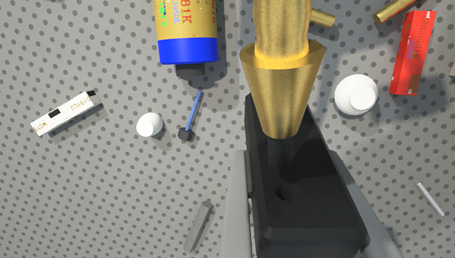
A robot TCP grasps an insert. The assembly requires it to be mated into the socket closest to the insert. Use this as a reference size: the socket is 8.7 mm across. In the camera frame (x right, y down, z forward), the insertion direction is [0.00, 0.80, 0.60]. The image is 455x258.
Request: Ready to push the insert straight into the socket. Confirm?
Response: No. Swing the insert's tail end 6° right and 2° farther from the camera, pivoting on its tip. Shift the insert 3.9 mm right and 3.1 mm closer to the camera. Then slide it straight in.
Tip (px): (279,162)
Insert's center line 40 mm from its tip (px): (281,43)
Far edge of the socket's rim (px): (287,181)
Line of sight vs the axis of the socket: 41°
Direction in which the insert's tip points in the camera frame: [0.11, 0.79, 0.60]
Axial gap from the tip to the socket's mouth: 9.7 mm
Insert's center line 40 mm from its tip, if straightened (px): (299,42)
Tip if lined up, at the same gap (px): (290,170)
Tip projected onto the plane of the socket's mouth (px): (276,181)
